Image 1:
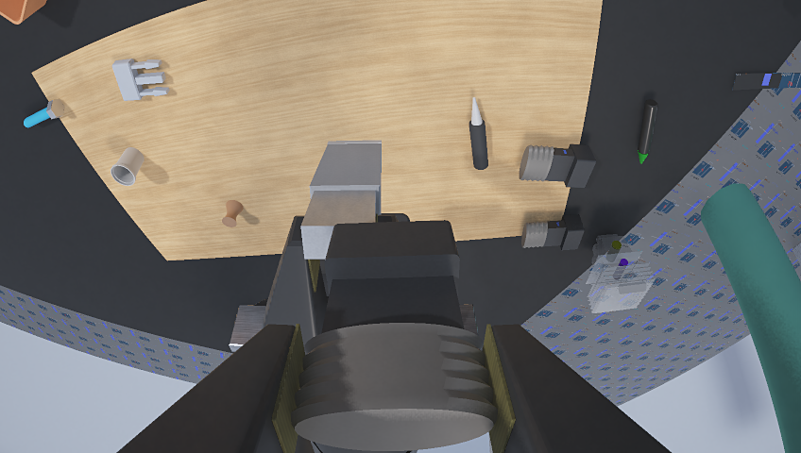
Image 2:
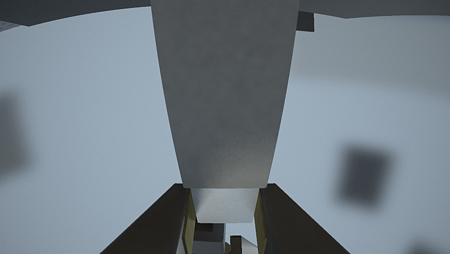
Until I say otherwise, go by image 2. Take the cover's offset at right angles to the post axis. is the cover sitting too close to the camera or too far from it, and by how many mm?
too far from the camera, 3 mm

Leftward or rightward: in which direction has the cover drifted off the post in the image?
Leftward

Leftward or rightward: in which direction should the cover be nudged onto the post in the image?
Rightward

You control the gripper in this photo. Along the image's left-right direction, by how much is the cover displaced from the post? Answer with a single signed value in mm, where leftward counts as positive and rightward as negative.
+16 mm
